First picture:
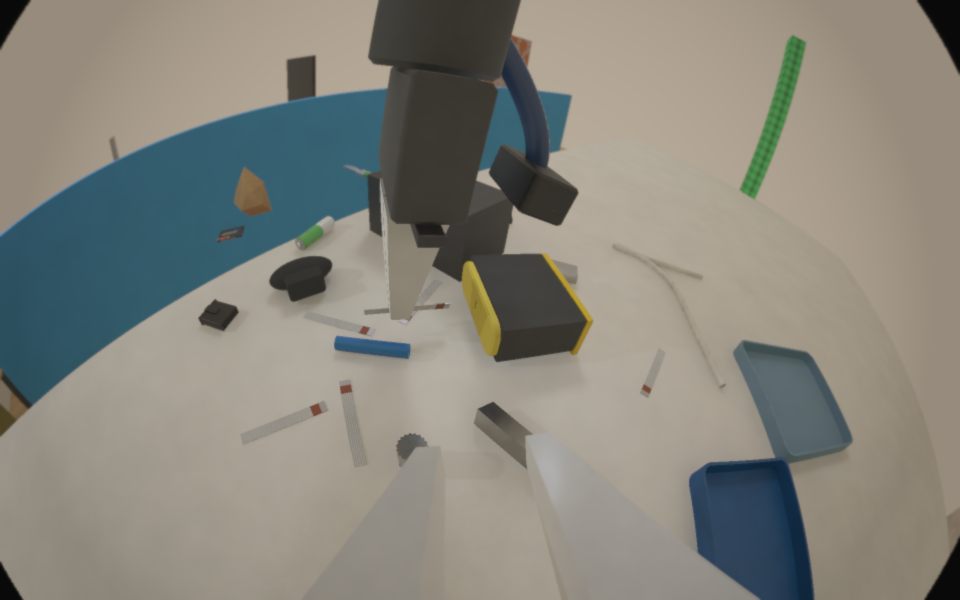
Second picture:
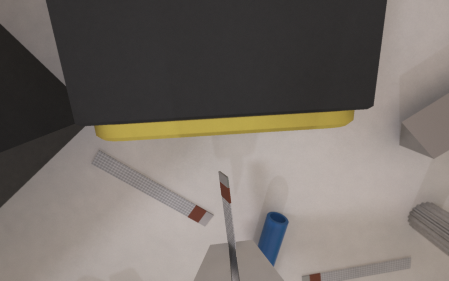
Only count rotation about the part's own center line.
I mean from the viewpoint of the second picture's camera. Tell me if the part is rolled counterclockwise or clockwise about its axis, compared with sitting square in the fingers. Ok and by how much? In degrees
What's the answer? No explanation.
counterclockwise, 21°
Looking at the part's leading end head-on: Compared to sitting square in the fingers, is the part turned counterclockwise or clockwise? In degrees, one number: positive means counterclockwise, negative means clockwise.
21
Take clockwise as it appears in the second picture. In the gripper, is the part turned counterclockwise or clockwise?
counterclockwise
